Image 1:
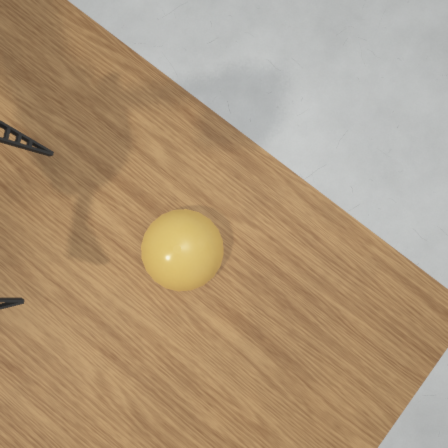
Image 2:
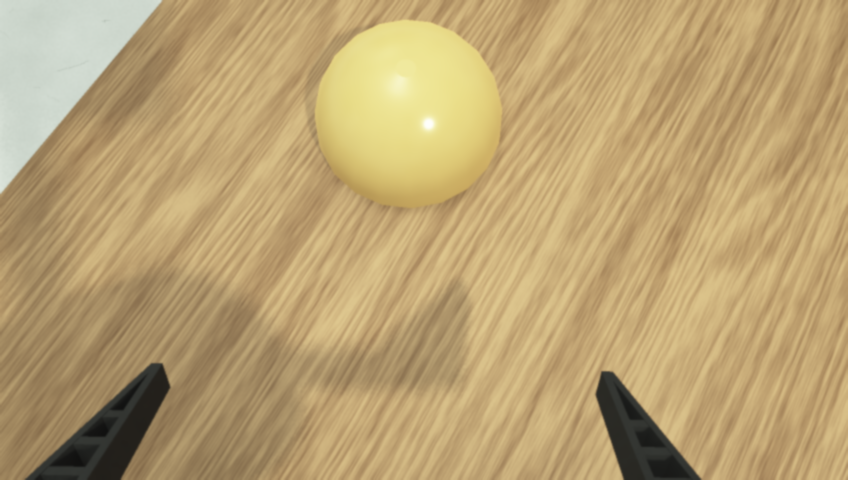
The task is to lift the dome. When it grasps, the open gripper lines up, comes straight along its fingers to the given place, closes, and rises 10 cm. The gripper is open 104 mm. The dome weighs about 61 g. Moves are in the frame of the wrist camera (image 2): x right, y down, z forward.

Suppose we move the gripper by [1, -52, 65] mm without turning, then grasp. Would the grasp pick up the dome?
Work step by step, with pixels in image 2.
Open fingertips: [257, 188] and [539, 192]
Their height above the table: 8 mm
Way in: clear.
The fingers overlap it by 5 mm from their tips.
They meet a corner or a slope.
That's too steep for friction to hold.
Answer: No
